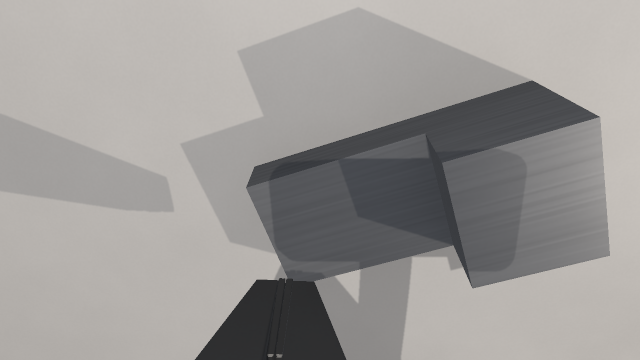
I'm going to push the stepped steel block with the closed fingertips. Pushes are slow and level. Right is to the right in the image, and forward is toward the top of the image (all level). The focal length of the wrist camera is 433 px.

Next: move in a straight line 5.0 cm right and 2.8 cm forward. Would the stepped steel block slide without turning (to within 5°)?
Yes

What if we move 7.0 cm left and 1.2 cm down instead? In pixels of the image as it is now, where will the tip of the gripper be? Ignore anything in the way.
(66, 264)
